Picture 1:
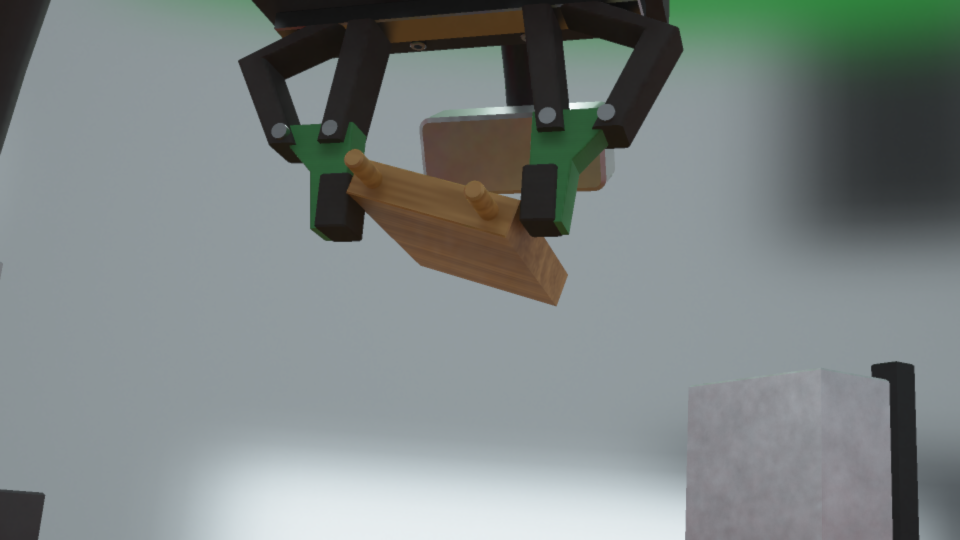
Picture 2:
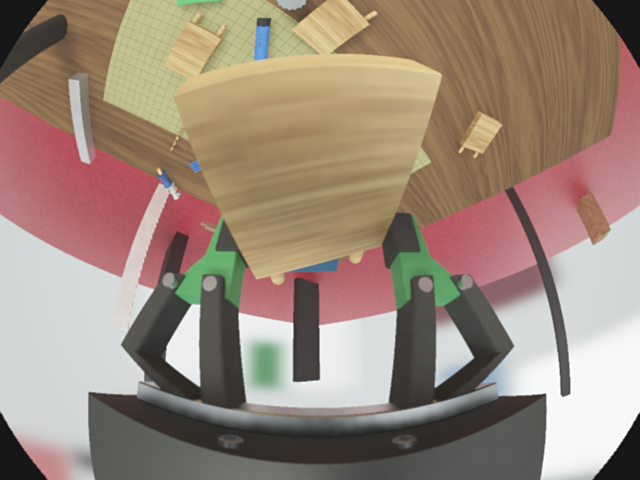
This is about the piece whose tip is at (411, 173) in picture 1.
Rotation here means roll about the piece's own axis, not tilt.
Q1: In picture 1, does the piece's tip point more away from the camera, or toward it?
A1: Toward
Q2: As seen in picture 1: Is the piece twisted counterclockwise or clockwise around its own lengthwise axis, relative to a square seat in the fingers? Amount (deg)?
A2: 17° clockwise
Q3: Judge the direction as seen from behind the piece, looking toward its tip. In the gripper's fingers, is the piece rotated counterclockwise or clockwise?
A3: Counterclockwise
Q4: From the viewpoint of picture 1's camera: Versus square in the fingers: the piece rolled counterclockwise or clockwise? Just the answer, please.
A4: Clockwise
